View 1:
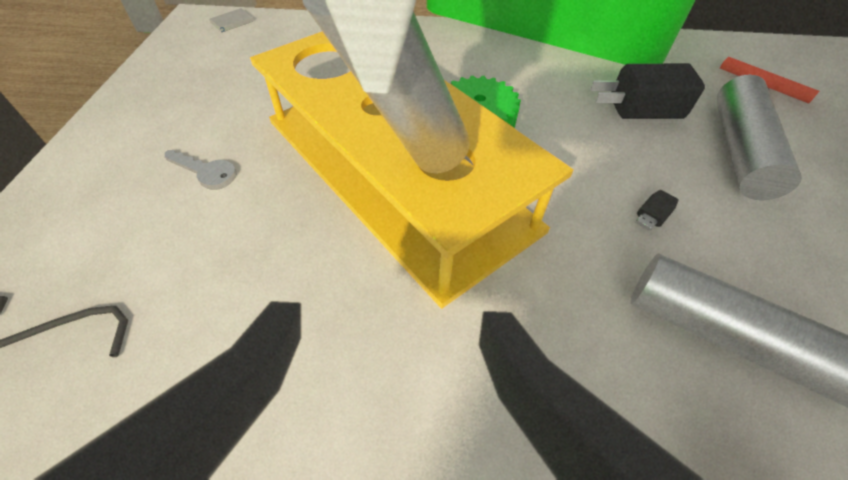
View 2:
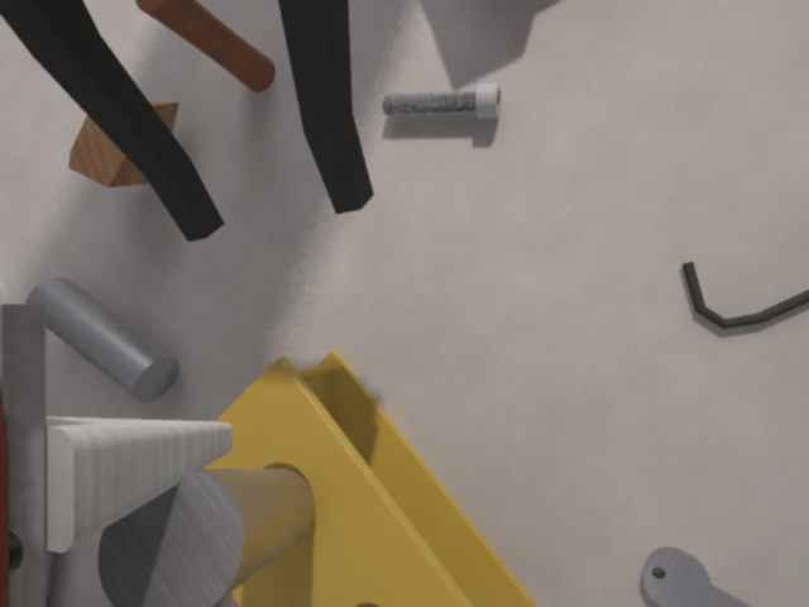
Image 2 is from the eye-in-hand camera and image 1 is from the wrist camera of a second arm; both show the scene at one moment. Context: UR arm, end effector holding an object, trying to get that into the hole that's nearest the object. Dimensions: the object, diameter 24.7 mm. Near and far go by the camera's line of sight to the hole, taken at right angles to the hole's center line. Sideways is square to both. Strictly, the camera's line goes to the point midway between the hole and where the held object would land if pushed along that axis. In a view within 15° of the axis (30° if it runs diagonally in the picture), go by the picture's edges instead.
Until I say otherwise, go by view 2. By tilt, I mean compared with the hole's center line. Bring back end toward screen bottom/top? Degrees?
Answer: Toward screen bottom, 3°
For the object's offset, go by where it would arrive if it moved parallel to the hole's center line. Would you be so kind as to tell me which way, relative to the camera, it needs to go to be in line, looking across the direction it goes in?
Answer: Away from the camera
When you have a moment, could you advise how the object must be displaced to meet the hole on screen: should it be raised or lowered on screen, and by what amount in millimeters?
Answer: Raised, 2 mm
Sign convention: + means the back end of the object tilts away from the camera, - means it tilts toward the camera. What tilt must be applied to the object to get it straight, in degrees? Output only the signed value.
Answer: +26
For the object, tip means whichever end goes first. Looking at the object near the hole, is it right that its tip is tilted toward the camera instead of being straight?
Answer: No
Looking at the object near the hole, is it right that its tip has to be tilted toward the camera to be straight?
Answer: Yes
